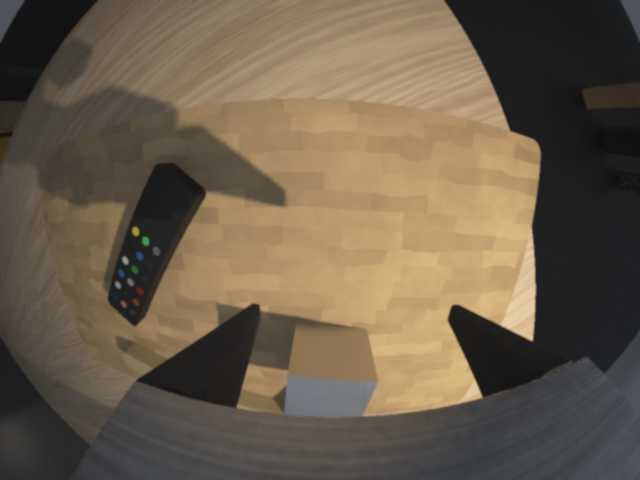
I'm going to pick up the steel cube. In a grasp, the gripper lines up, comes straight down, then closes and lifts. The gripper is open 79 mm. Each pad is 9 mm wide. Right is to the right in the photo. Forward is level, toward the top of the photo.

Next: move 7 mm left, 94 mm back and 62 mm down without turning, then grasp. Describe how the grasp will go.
It's held firmly, and lifts cleanly.

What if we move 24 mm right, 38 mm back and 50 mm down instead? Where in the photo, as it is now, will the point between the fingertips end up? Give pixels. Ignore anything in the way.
(382, 318)

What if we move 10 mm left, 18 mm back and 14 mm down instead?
(332, 330)

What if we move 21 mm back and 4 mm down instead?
(355, 347)

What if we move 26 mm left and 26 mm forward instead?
(291, 254)

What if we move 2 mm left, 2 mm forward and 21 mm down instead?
(350, 287)

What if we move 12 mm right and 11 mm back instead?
(385, 336)

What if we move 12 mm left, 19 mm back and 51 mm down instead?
(328, 294)

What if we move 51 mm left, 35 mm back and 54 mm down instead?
(267, 311)
